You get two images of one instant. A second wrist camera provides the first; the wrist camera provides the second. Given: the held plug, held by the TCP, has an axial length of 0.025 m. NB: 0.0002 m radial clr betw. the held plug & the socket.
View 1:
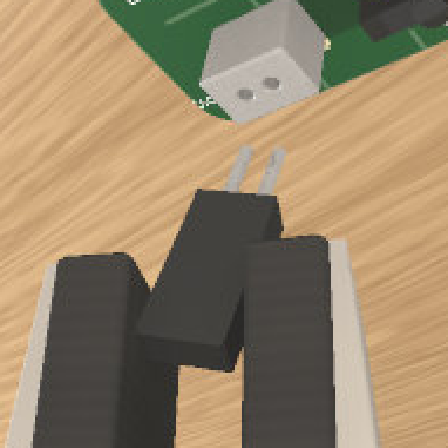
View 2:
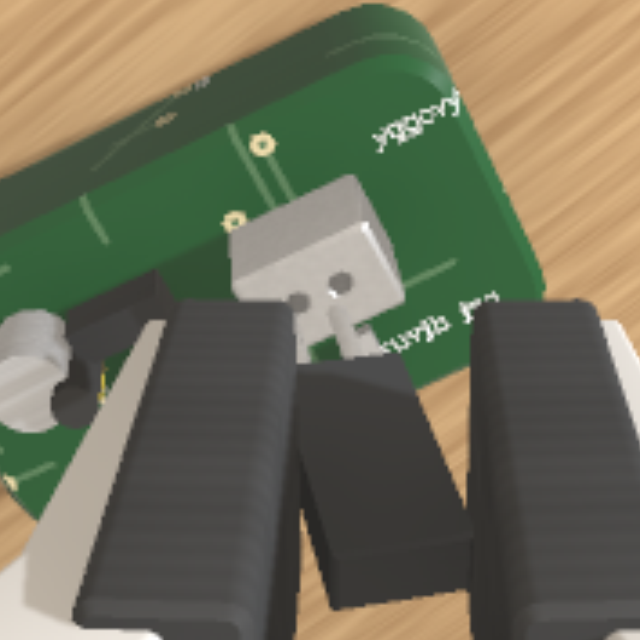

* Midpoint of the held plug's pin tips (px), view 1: (263, 151)
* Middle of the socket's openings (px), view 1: (258, 90)
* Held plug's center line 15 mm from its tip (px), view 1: (219, 262)
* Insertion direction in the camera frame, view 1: [0.17, -0.67, 0.72]
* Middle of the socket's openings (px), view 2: (319, 295)
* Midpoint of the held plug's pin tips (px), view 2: (312, 315)
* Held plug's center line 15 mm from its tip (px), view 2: (361, 455)
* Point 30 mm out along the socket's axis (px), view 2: (362, 554)
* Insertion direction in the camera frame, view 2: [-0.12, -0.36, 0.93]
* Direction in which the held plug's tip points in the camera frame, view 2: [-0.24, -0.44, 0.87]
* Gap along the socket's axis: 6.7 mm
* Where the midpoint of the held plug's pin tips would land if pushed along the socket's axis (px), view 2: (305, 269)
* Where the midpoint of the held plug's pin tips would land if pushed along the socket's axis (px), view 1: (271, 104)

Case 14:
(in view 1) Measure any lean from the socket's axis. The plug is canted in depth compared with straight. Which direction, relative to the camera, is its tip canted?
Away from the camera

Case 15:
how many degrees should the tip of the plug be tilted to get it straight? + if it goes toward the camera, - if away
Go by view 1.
+3°

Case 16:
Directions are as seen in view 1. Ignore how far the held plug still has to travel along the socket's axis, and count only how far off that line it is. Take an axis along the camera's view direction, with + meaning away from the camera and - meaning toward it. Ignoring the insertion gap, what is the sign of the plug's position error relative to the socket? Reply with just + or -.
+

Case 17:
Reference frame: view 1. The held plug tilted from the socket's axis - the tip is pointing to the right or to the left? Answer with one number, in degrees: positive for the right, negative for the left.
8

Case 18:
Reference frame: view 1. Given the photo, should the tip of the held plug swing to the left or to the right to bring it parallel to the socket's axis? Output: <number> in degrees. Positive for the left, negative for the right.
8

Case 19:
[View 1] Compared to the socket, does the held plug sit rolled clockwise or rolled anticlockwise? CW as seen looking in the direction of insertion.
Clockwise

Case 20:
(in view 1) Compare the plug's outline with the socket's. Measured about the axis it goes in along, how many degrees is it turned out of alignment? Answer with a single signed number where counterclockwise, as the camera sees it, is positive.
-25 degrees

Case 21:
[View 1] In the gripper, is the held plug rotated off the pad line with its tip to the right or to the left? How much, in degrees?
14° right

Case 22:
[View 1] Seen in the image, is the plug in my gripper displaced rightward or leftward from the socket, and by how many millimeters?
Rightward, 1.6 mm

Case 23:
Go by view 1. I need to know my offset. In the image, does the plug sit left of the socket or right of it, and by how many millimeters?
Right of it, 1.6 mm
